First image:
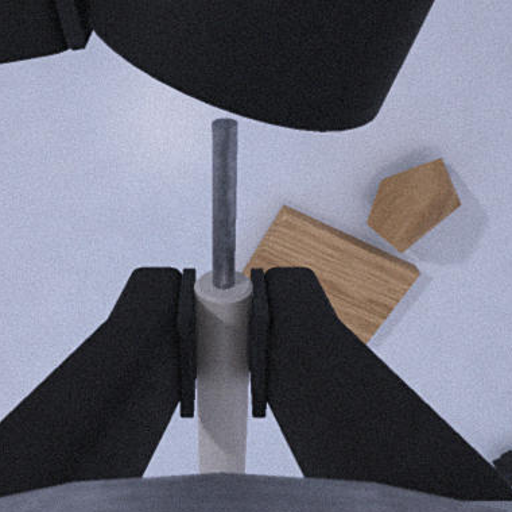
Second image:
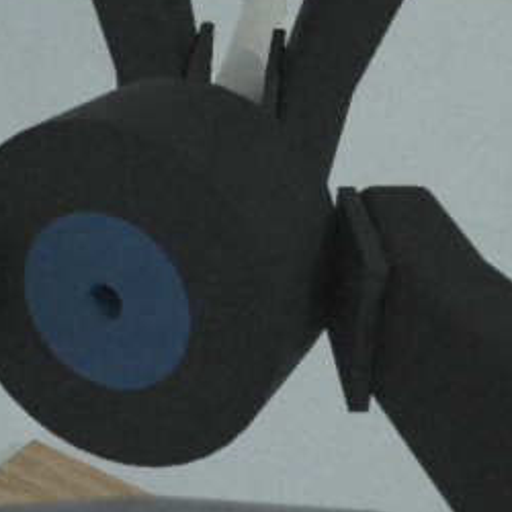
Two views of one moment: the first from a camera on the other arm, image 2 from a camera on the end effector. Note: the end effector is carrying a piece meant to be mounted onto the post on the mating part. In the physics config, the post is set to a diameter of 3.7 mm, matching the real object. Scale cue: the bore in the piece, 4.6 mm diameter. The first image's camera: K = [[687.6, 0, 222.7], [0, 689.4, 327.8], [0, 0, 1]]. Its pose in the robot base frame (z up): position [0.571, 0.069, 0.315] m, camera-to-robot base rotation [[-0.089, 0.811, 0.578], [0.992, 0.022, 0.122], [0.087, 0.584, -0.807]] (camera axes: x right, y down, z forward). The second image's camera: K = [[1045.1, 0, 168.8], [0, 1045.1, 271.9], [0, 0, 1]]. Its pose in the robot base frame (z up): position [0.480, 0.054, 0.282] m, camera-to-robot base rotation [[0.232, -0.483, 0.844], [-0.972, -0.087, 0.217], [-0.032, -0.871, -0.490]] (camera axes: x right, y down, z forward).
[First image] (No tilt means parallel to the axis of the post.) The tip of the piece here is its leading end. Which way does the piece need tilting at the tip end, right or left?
Right
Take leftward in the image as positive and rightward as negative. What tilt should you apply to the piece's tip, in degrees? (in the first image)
-18°
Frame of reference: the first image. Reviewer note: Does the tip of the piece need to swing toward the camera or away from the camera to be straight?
The tip needs to swing 2° toward the camera.
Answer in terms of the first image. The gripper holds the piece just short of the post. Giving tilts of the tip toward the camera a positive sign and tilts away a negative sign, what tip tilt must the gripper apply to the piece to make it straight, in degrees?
+2°
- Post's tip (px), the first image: [224, 123]
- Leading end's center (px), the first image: [233, 53]
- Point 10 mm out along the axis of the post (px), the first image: [225, 48]
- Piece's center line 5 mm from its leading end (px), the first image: [246, 15]
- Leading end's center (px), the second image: [189, 237]
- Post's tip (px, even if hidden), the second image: [206, 208]
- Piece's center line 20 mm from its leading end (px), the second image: [109, 298]
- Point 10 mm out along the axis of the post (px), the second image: [196, 240]
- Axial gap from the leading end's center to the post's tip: 9.4 mm
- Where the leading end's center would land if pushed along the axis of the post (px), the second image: [198, 207]
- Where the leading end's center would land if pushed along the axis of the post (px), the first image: [232, 122]
